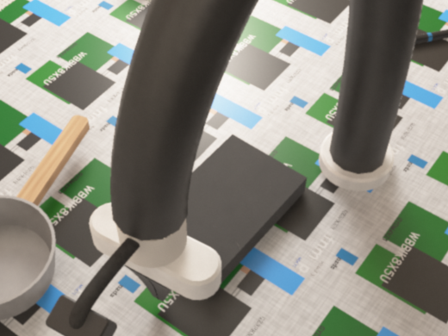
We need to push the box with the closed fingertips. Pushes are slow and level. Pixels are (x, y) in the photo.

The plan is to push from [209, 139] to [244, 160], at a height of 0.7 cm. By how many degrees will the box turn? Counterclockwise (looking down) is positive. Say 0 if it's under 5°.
-16
